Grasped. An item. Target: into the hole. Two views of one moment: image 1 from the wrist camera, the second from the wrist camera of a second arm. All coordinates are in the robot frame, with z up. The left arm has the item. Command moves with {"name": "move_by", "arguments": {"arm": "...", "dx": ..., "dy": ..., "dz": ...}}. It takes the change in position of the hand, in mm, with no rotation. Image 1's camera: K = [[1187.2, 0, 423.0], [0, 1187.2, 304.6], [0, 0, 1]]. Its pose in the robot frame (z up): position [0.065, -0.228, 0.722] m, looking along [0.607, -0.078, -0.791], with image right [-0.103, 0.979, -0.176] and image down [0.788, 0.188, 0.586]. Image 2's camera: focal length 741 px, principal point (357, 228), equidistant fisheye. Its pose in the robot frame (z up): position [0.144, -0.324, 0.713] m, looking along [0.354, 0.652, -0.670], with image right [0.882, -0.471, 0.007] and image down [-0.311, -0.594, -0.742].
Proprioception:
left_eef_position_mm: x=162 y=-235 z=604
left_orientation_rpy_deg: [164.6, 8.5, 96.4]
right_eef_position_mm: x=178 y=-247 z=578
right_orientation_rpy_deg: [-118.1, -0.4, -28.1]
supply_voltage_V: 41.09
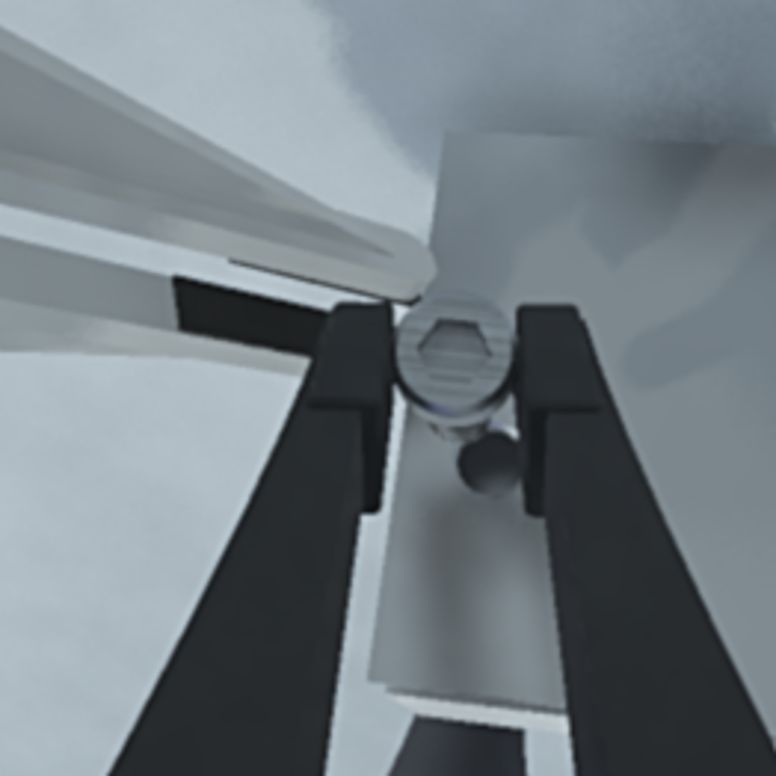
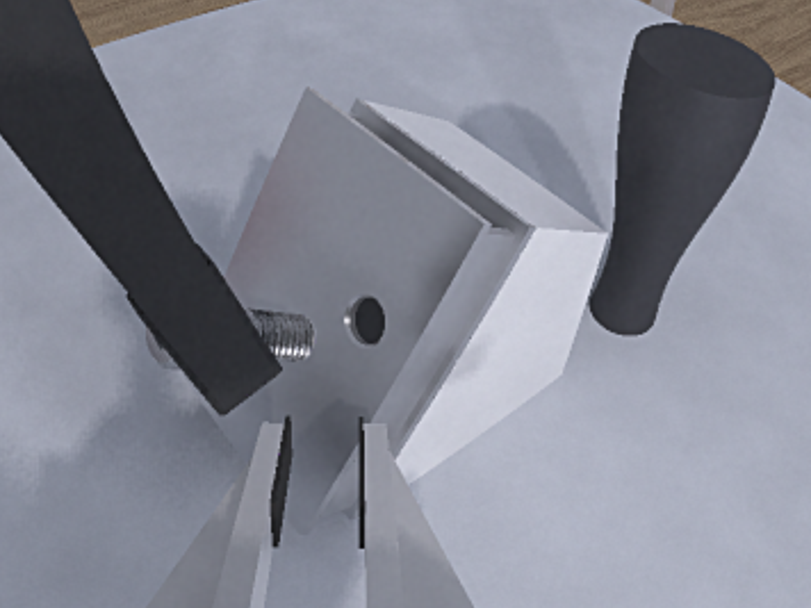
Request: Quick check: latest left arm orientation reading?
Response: [164.6, 8.5, 96.4]
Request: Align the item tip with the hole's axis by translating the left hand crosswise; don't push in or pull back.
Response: {"name": "move_by", "arguments": {"arm": "left", "dx": 0, "dy": 3, "dz": 1}}
